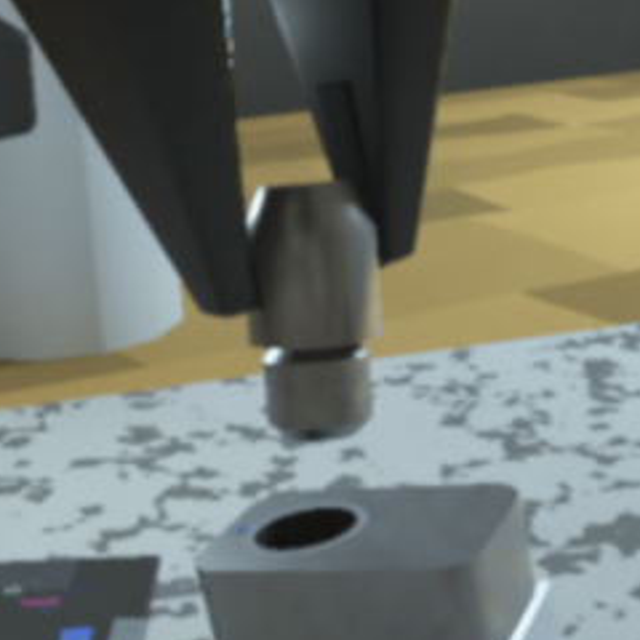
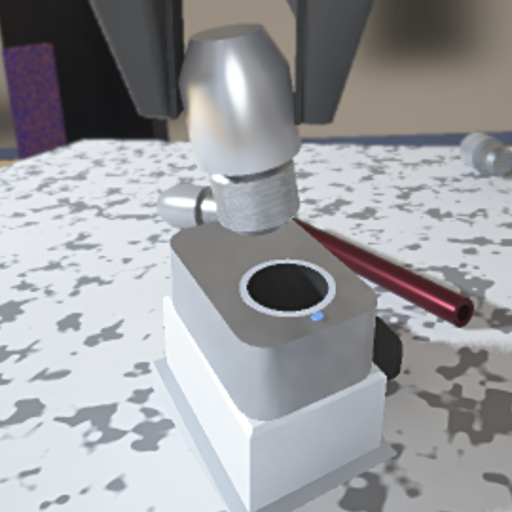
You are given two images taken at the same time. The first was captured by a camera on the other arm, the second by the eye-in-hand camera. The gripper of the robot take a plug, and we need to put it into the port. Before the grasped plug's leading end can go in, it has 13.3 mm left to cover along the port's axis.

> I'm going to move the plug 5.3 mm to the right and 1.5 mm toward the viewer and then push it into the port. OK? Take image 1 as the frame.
No. That move goes the wrong way. Tilt the plug's back end 8.1° to the left and 4.9° toward the viewer, pivoting on its leading end. Move the plug 5.3 mm to the left and 1.5 mm toward the viewer. Then slide it straight in.
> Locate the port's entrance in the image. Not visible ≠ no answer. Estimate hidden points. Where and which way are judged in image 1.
(305, 528)
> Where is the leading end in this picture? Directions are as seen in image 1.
(321, 433)
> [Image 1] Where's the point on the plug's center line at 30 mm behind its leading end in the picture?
(306, 226)
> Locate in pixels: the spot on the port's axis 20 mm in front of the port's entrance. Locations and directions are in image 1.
(276, 401)
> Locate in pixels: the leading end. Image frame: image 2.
(261, 220)
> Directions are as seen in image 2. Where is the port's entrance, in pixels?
(287, 286)
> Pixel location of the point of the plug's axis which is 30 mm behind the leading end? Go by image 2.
(233, 66)
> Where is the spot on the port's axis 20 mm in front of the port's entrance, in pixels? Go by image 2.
(290, 193)
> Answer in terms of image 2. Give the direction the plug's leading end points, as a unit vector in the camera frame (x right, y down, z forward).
[0.13, 0.93, 0.35]
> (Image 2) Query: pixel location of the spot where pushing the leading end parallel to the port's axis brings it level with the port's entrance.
(260, 281)
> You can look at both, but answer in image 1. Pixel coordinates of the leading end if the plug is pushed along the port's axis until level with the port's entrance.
(339, 517)
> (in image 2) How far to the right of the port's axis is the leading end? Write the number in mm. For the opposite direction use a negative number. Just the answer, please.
-5.3
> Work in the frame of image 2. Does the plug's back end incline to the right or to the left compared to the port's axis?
Left
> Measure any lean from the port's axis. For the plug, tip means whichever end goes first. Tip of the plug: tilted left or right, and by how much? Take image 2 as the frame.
Right by 9.5°
